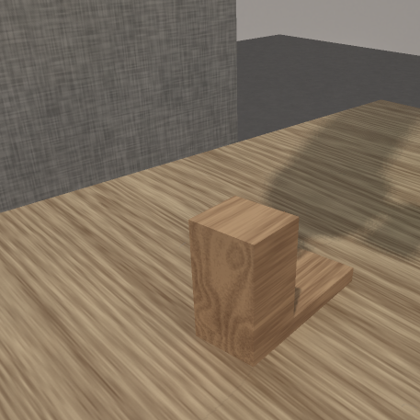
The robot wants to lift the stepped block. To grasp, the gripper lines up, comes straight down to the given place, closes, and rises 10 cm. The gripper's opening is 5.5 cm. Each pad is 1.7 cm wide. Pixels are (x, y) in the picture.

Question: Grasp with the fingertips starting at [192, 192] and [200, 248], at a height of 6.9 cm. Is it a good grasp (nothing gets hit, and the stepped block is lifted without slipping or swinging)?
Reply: No.
